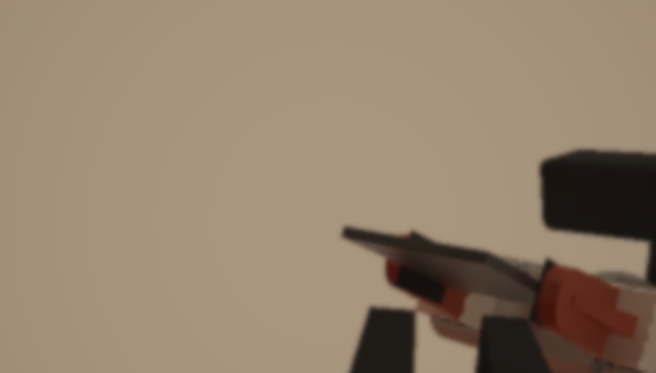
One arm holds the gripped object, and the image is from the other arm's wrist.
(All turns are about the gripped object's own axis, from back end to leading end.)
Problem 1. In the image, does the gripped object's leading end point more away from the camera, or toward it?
Toward
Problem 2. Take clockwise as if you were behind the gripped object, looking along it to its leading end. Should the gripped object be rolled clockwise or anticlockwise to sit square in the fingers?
Anticlockwise
